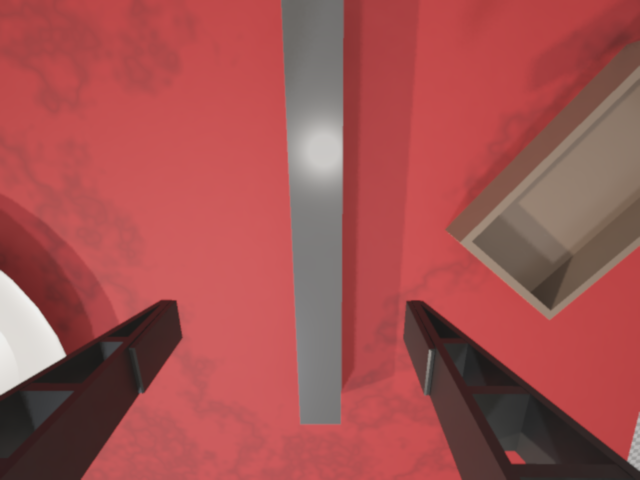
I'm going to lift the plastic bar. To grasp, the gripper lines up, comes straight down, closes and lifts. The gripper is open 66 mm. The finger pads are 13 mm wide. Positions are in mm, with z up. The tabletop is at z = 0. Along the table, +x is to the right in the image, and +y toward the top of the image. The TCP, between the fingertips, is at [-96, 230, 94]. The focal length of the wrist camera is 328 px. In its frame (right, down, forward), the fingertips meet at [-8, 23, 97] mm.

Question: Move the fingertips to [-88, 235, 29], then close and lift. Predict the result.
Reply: The fingers miss it, and close on air.

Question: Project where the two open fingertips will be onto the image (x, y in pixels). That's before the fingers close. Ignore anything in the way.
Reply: [253, 236] and [392, 236]
